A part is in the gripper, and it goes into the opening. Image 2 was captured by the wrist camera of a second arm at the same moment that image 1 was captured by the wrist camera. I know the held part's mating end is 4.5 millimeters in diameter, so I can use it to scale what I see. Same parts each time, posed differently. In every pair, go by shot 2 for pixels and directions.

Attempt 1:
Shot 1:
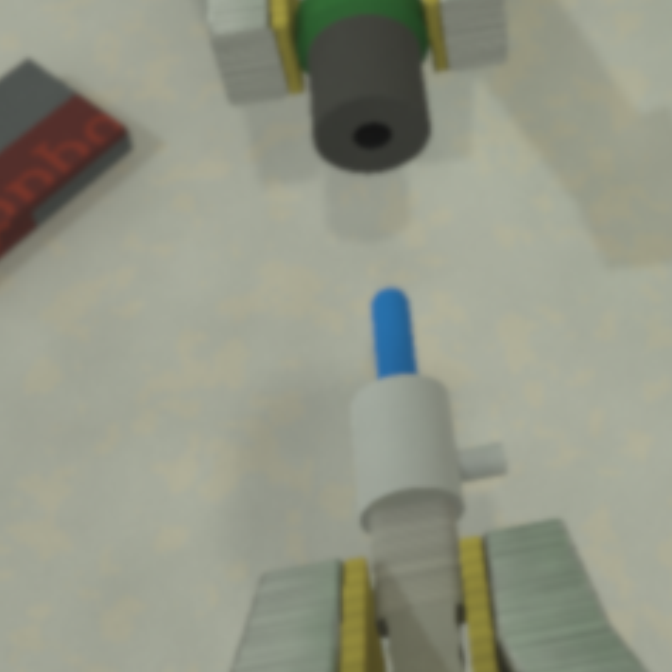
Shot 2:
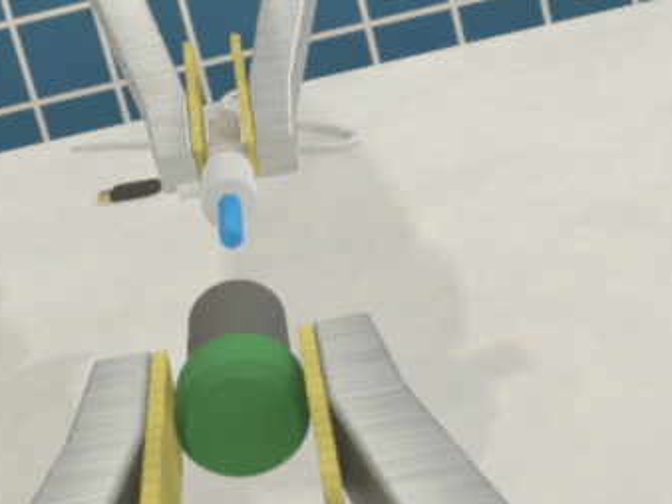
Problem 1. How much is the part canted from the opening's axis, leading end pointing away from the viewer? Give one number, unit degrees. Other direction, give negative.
-0.3
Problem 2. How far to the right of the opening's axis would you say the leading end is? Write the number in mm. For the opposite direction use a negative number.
0
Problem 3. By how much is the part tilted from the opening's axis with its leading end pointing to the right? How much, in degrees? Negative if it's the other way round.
0.1

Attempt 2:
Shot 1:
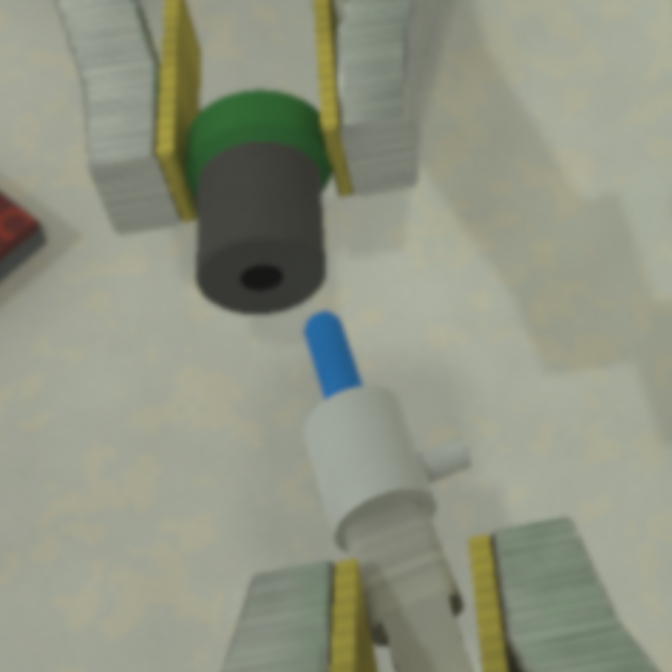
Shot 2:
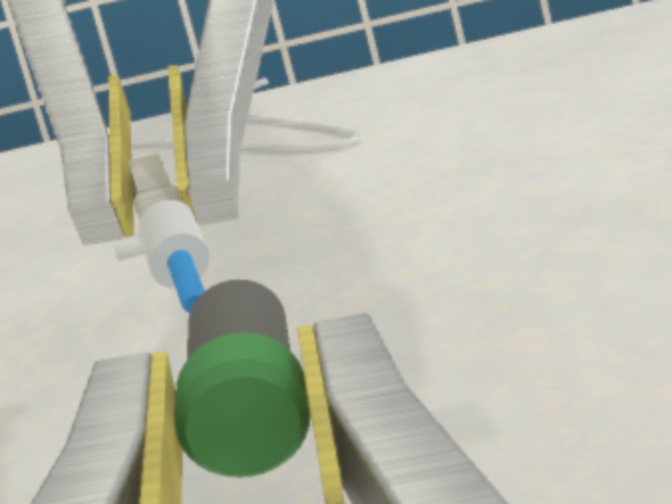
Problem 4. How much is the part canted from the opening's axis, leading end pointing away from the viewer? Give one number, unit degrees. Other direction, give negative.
0.3
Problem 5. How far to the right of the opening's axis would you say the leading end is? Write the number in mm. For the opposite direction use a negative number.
-6
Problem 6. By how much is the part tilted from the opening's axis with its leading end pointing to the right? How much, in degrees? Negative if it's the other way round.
11.9

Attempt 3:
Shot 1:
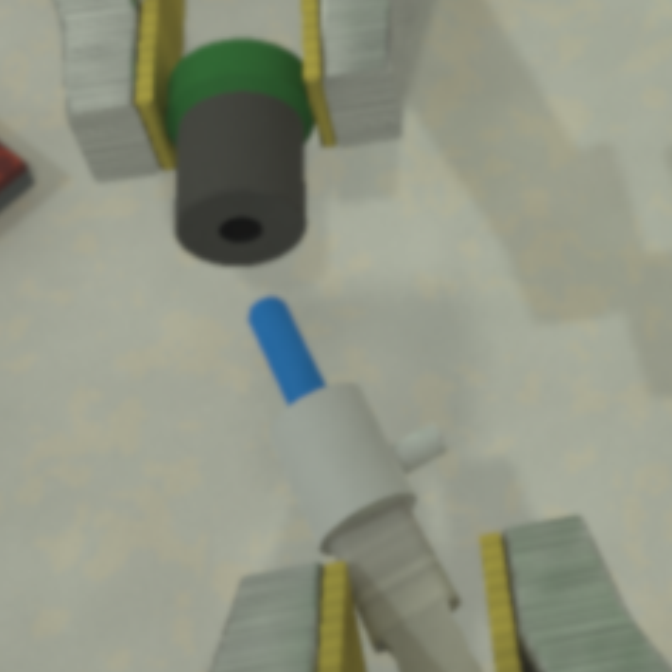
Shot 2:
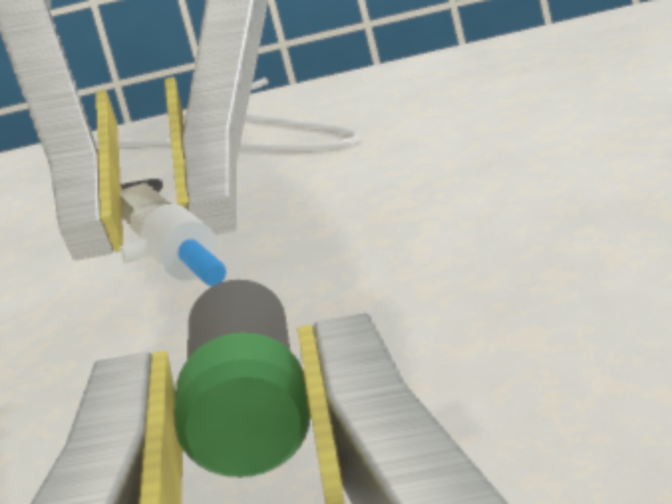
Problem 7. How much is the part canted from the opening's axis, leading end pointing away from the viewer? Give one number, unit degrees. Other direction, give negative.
-11.1
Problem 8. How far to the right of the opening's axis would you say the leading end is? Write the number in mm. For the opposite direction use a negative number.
-3
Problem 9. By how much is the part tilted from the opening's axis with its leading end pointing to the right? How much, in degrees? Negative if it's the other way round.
19.3

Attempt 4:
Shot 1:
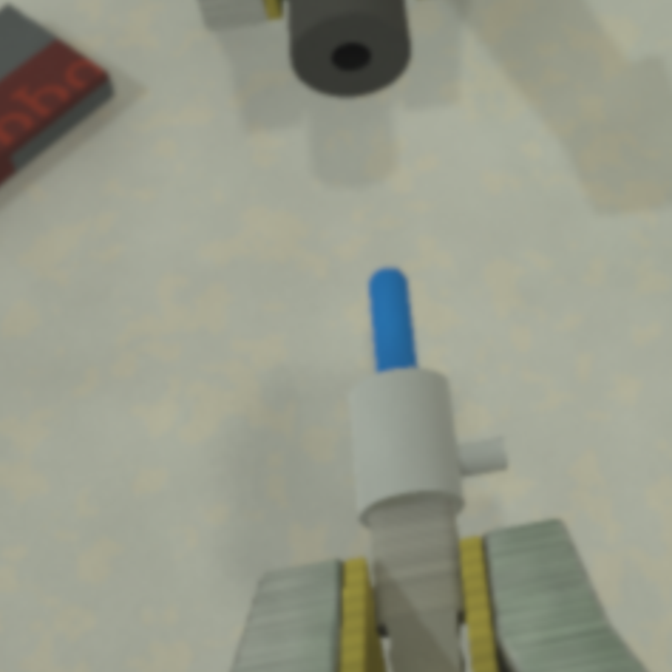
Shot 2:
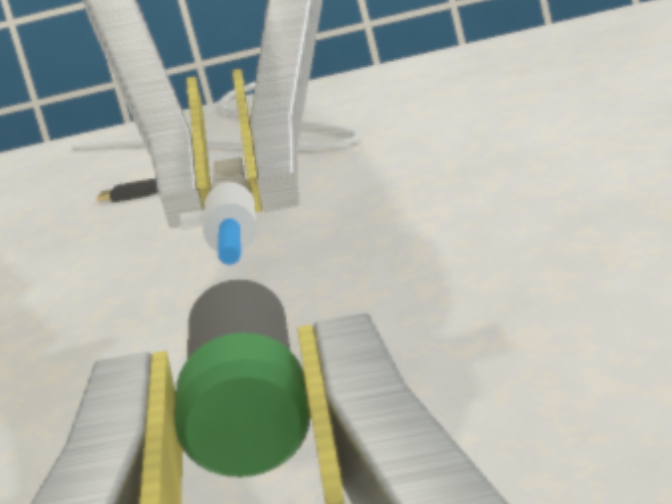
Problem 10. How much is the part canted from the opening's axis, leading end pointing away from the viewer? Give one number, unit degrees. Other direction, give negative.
-7.8
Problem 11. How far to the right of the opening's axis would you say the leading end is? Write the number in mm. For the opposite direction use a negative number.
-1
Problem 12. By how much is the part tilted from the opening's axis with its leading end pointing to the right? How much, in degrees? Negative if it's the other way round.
-1.2
